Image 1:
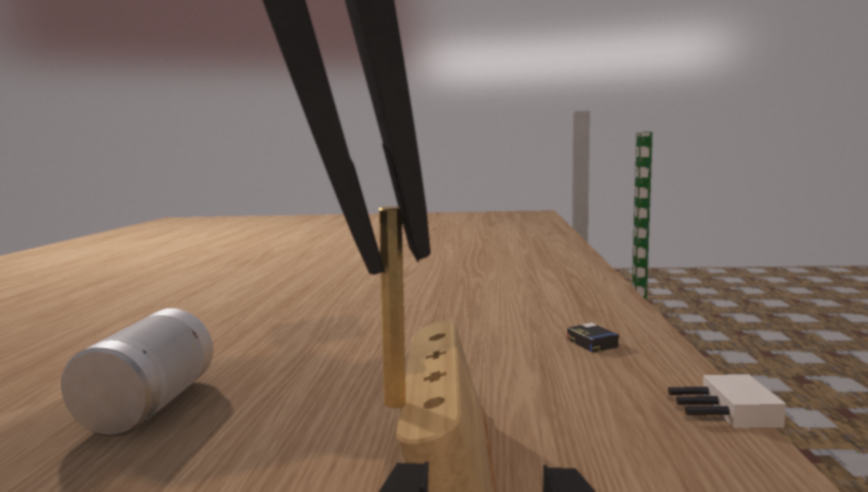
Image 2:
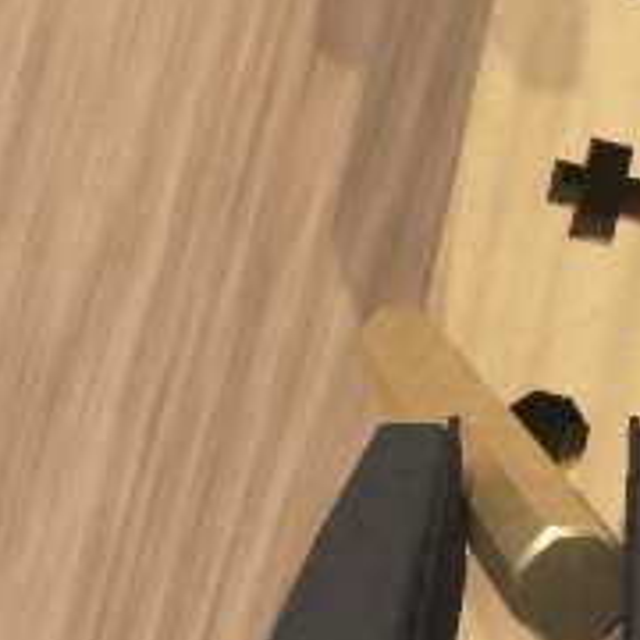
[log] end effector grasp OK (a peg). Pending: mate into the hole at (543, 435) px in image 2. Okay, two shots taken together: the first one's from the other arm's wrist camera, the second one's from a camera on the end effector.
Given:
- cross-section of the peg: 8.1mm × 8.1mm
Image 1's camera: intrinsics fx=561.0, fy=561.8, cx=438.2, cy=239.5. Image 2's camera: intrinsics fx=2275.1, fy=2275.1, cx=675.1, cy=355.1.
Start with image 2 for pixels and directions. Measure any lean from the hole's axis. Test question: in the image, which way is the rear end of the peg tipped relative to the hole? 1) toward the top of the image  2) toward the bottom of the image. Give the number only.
2

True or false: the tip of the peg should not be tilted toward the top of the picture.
True

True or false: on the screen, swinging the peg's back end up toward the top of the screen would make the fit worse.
False

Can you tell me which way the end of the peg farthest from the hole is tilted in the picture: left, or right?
Right

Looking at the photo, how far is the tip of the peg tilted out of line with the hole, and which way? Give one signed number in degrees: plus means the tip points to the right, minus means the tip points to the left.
-15°

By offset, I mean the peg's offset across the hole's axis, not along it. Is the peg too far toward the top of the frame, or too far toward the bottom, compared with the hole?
Too far toward the top

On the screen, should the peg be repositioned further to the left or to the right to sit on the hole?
It should be repositioned further to the right.
